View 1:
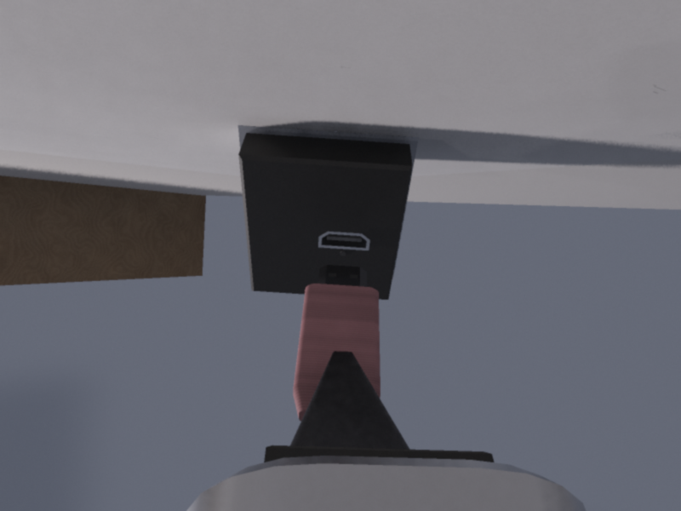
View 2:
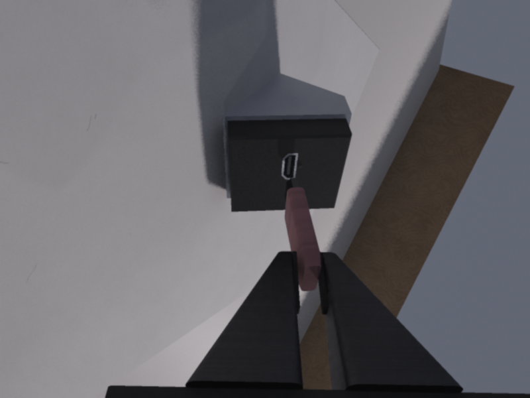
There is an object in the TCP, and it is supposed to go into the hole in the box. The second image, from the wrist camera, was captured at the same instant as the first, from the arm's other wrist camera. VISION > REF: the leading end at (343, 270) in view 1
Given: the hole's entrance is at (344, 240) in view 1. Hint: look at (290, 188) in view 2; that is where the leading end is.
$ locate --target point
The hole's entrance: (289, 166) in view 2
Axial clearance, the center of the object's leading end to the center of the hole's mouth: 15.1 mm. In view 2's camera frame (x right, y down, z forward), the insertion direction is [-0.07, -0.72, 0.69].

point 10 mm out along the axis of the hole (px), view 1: (343, 262)

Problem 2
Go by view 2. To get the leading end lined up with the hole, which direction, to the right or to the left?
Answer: right
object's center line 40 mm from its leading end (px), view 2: (307, 262)

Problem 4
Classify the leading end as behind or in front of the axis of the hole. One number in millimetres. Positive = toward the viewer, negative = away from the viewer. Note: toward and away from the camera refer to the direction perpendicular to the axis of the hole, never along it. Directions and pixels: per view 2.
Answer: 0
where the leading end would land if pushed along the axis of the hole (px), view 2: (286, 166)
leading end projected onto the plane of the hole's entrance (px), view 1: (344, 237)

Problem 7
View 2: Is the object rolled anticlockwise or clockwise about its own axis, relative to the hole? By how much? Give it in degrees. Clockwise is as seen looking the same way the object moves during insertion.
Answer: 0°
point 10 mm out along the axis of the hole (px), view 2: (291, 181)

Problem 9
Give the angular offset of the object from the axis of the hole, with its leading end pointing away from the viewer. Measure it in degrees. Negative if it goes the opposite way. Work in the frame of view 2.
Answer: 0

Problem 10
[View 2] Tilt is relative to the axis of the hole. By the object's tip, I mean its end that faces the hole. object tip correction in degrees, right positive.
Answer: 2

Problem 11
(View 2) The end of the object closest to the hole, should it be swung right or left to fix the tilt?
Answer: It should be swung right.
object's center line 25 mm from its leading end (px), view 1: (339, 339)
